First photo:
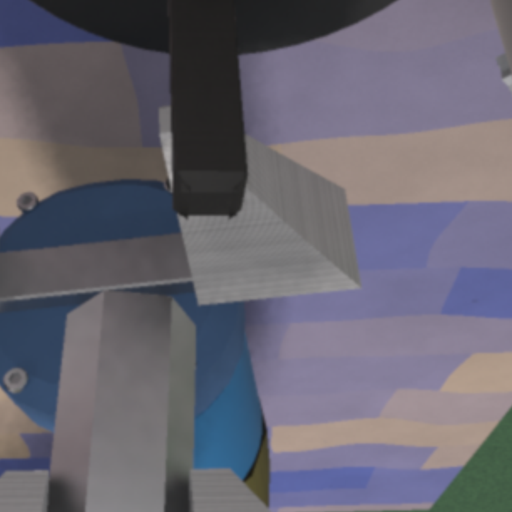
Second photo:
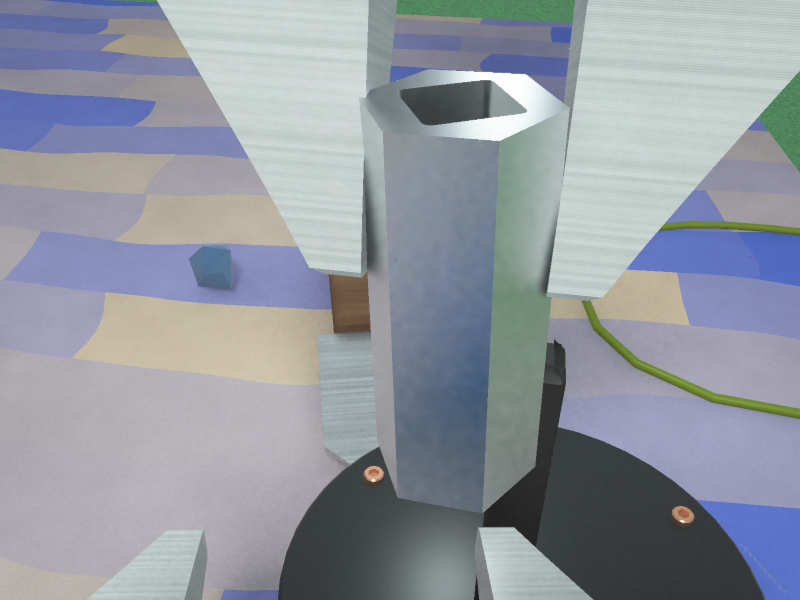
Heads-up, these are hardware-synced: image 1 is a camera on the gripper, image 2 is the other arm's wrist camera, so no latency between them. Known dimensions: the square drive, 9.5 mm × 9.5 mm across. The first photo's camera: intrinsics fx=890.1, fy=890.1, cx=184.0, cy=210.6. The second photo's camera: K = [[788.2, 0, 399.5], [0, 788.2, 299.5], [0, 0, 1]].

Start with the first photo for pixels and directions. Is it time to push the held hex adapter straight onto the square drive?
Not yet. Tilt the held hex adapter's rear end 3° right, pivoting on its leading end. Roll it 24° clockwise, as seen from its rear end. Move the held hex adapter 11.4 mm right and 26.5 mm toward the camera. Then push it straight on.

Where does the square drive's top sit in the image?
[210, 204]

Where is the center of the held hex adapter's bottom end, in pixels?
[132, 318]

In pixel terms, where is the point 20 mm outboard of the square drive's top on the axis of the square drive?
[216, 342]

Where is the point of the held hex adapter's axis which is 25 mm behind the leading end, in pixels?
[121, 479]

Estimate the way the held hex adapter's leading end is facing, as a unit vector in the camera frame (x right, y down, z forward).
[0.02, -0.83, 0.56]

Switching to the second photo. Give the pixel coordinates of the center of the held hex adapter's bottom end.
[454, 454]

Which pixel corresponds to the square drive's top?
[536, 352]

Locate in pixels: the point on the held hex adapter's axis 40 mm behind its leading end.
[459, 156]

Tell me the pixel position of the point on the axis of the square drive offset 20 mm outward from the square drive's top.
[553, 239]

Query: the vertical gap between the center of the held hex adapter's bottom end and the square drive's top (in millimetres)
3.2 mm

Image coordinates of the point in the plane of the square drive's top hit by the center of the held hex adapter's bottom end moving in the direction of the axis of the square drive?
[452, 472]

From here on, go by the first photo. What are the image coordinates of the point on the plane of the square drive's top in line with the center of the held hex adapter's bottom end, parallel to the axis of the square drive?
[132, 300]

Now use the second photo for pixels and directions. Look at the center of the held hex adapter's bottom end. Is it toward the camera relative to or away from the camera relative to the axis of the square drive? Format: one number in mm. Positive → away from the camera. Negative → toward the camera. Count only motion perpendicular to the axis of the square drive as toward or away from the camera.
-27.3

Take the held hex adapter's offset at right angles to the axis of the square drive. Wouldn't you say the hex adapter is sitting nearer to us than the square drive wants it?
Yes
